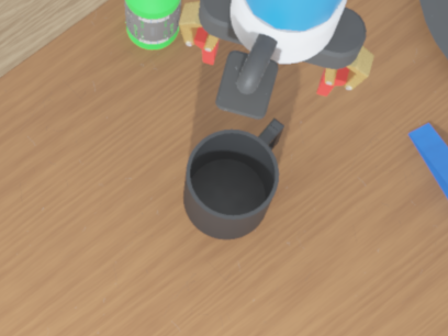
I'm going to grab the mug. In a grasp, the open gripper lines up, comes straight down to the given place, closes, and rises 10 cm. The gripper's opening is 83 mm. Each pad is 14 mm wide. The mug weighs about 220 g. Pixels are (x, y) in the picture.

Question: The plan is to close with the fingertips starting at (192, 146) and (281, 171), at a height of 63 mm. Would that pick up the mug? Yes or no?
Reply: Yes
